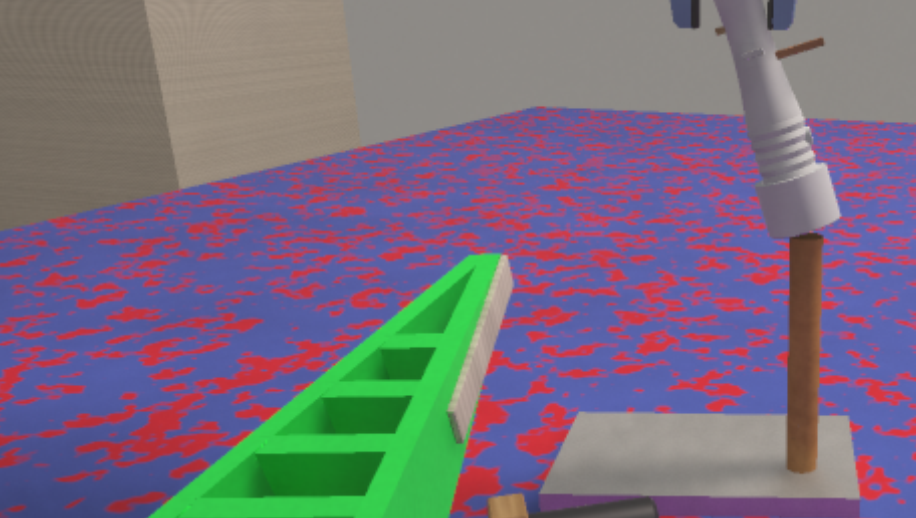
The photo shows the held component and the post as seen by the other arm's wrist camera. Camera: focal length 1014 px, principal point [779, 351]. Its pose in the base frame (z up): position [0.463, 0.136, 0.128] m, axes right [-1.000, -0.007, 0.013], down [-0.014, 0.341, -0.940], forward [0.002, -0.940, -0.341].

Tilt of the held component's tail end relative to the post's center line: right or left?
left
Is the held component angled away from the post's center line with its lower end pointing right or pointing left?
right
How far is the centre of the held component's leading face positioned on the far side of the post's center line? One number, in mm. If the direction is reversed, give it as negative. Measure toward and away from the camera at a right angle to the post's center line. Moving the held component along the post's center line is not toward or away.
-1.8
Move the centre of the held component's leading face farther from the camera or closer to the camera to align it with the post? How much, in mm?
farther, 1.8 mm
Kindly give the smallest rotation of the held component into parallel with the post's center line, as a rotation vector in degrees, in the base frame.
[-2, -17, 0]
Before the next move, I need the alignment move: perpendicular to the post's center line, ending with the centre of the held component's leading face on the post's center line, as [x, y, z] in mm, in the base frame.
[-0.4, -1.8, 0.0]
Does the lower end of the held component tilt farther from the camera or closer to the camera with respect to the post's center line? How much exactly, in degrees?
closer, 1.9°
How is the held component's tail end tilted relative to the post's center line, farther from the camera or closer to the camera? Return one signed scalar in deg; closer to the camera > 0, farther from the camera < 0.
-1.9
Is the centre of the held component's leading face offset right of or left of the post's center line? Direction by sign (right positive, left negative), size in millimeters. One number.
-0.4
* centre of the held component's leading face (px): [805, 226]
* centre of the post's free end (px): [806, 236]
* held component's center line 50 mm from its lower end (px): [744, 21]
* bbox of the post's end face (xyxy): [790, 232, 823, 240]
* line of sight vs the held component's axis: 79.5°
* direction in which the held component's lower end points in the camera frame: [0.29, 0.91, 0.29]
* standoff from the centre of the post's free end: 2.8 mm
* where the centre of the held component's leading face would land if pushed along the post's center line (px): [805, 237]
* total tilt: 17.5°
